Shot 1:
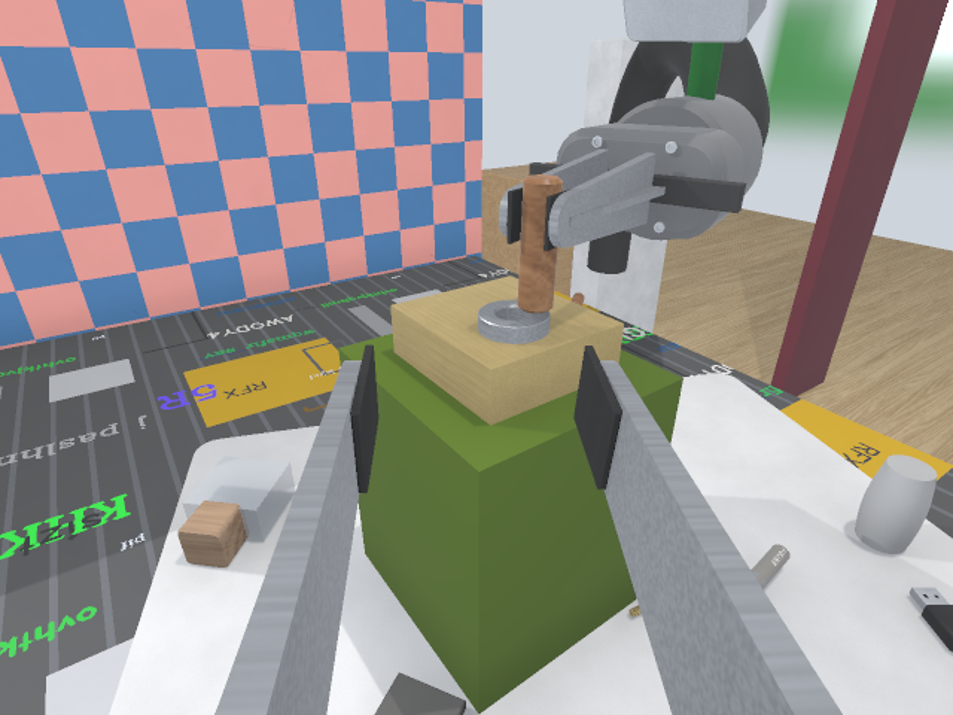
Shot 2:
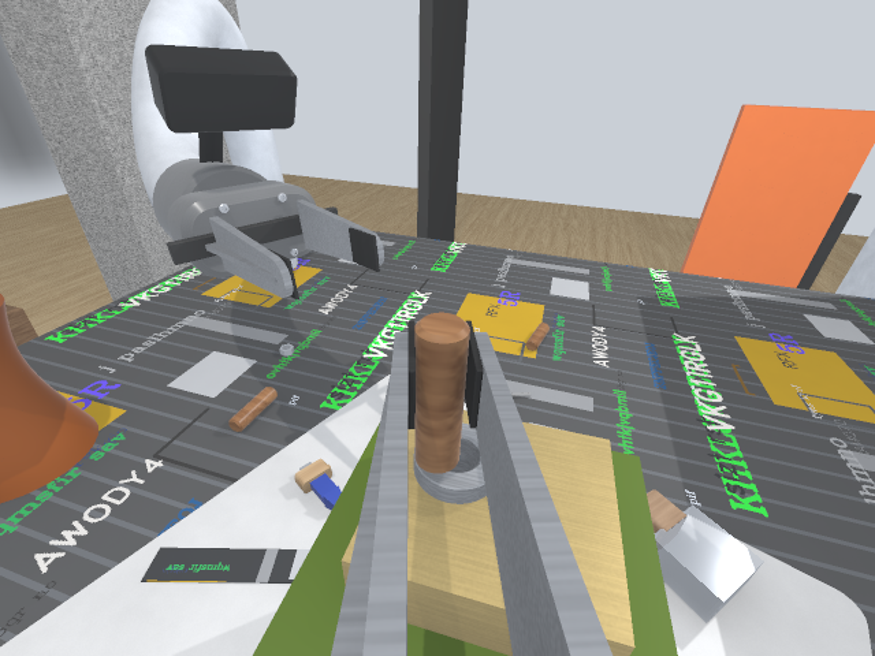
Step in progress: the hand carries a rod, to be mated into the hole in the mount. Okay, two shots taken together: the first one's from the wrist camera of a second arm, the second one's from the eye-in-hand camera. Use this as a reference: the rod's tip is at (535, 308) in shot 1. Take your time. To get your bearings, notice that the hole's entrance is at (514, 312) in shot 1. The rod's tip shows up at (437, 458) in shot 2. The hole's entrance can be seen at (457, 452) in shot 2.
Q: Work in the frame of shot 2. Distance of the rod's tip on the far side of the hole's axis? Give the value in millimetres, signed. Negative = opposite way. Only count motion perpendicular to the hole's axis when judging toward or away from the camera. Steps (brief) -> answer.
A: Shot 2: tip at (437, 458), hole at (457, 452)
Shot 1: tip at (535, 308), hole at (514, 312)
Let g be the gap along the axis, d the offset away from shot 2's camera, and s the offset to the right in shot 2
s ≈ -6.3 mm
In shot 2 it looks -2.4 mm out along the axis: 0.68 g + 0.74 d + 0.02 s = -2.4
In shot 1 it looks 1.8 mm out along the axis: 0.92 g - 0.29 d + 0.24 s = 1.8
Solving: g = 2.0 mm, d = -4.9 mm
So: -4.9
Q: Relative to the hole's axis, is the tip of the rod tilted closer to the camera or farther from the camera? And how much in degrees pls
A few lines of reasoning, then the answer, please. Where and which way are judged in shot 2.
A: If it were straight, the rod would be seen about 42° from end-on
It's seen about 41° from end-on
Its tail end leans 42 - 41 = 1° closer to the camera, so its tip points farther from the camera
So: 1° farther
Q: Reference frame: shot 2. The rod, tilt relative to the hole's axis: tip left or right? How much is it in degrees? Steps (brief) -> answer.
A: Tip at (437, 458)
30 mm back along its center line: (440, 382)
If it were straight, that would be at (441, 381)
The difference has a component of 0.8 px left
At about 3.72 px/mm, that's 0.8 / 3.72 = 0.2 mm
Its tail end leans asin(0.2 / 30) = 0° that way
So: 0°
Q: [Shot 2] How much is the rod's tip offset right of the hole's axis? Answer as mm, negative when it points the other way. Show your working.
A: Tip at (437, 458), hole at (457, 452)
Gap along the axis ≈ 2.0 mm
Pushed straight in, it lands at (436, 463)
Its miss has a component of 20.0 px left
Scale that way ≈ 3.18 px/mm
Offset = 20.0 / 3.18 = 6.3 mm
So: -6.3
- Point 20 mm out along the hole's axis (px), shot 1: (515, 262)
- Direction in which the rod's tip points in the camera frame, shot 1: [-0.01, 0.89, 0.46]
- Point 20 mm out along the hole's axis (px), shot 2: (461, 404)
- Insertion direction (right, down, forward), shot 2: [-0.04, 0.85, 0.53]
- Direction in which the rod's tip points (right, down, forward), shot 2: [-0.03, 0.84, 0.54]
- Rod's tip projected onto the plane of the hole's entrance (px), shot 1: (534, 313)
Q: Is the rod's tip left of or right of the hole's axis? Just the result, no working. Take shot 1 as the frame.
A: Right
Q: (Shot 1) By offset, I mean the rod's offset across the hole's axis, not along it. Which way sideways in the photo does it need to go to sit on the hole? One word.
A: left
